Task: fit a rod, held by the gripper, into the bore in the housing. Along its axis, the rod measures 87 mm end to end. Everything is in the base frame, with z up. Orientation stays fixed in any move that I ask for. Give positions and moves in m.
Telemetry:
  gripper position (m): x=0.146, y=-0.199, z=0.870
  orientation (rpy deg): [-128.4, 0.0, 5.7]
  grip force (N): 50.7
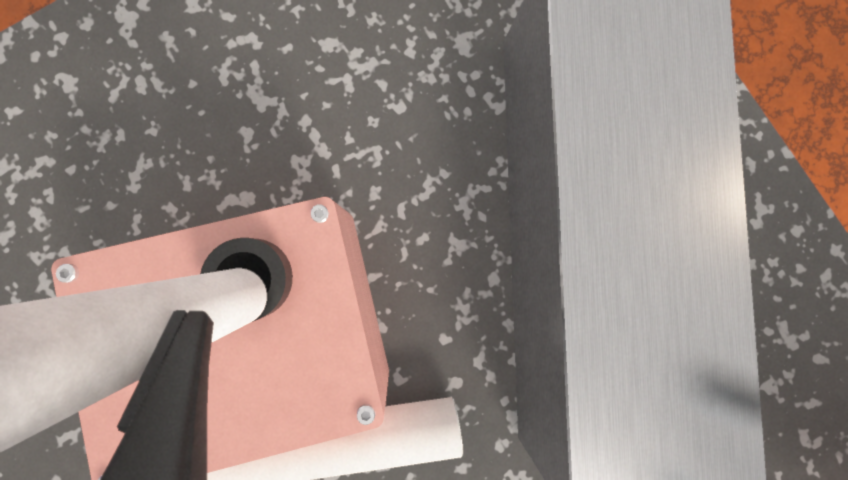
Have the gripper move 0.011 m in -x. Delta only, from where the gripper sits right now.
x=-0.011, y=0.000, z=0.000
